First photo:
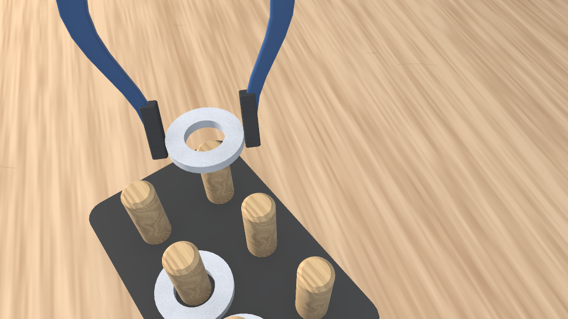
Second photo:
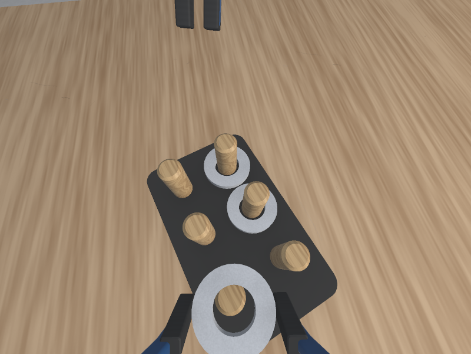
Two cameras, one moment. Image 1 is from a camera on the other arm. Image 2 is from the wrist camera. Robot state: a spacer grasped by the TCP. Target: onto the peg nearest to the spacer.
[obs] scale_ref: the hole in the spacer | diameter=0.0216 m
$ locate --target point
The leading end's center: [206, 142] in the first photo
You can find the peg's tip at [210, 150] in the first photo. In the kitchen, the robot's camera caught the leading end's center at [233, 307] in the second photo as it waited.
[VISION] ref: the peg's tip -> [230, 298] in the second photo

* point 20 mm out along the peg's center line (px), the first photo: [205, 125]
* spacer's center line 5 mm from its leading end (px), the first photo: [204, 136]
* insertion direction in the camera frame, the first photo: [0.01, 0.60, 0.80]
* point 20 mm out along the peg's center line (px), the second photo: [229, 305]
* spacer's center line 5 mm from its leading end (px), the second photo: [233, 309]
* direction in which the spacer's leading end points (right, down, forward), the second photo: [-0.01, 0.38, 0.92]
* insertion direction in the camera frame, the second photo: [-0.01, 0.38, 0.92]
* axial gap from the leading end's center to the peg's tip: 2.6 mm
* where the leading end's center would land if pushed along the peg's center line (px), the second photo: [233, 306]
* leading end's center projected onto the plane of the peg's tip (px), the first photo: [206, 145]

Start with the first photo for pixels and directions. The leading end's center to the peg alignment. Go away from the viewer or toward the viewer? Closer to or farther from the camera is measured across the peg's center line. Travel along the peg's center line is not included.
toward

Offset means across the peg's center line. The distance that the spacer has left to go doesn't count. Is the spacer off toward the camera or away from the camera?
away from the camera

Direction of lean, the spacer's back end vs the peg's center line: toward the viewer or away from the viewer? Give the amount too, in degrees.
0°
